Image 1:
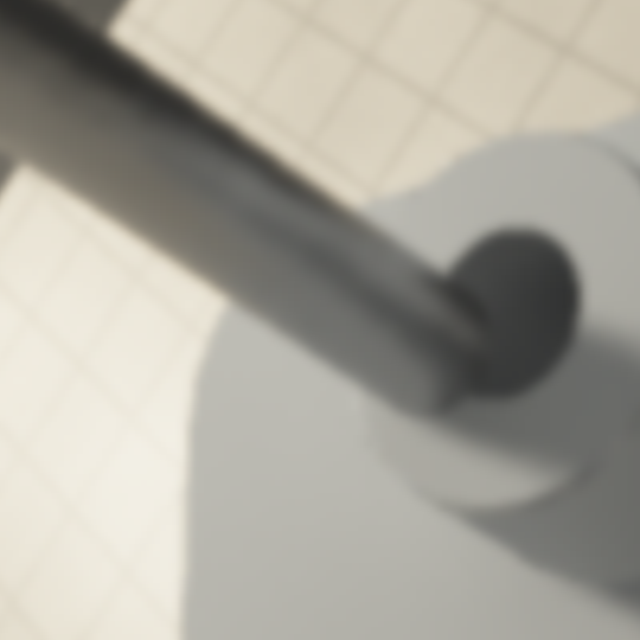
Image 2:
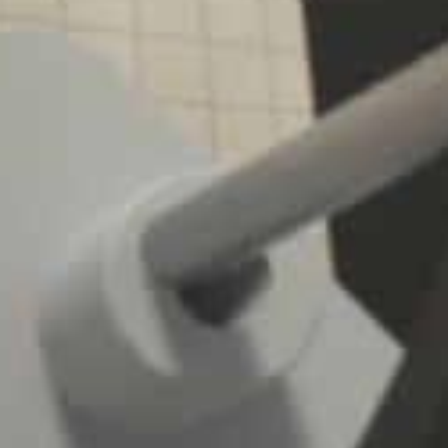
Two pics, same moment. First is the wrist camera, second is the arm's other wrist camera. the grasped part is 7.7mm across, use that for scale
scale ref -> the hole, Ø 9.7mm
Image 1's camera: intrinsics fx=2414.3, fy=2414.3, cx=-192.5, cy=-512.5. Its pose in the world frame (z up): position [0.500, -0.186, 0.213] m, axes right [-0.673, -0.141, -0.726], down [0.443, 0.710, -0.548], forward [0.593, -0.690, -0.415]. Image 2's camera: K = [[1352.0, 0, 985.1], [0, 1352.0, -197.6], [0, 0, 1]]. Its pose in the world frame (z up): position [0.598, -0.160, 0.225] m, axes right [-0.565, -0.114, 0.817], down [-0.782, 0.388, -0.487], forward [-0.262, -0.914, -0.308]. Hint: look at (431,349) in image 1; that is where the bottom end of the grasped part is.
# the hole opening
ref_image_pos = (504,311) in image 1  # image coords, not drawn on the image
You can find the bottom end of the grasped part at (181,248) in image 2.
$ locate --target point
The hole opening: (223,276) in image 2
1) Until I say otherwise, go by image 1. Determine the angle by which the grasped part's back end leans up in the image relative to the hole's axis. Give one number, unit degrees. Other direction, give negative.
1
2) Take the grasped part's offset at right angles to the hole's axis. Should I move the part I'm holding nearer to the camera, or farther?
I should move it nearer.
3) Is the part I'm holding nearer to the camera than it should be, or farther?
It's farther than it should be.
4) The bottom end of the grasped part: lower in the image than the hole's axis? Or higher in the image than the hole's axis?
lower
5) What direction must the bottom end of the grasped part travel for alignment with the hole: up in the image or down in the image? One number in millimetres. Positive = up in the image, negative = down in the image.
3.8
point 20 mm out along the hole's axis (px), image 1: (262,149)
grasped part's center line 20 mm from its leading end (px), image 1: (195,187)
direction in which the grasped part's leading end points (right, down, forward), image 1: [0.71, 0.56, 0.43]
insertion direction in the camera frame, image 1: [0.73, 0.55, 0.41]
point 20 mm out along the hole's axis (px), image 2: (370,189)
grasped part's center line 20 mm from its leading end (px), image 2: (334,162)
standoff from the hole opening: 0.3 mm
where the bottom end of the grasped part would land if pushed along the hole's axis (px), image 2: (180,249)
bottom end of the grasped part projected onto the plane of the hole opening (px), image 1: (433,351)
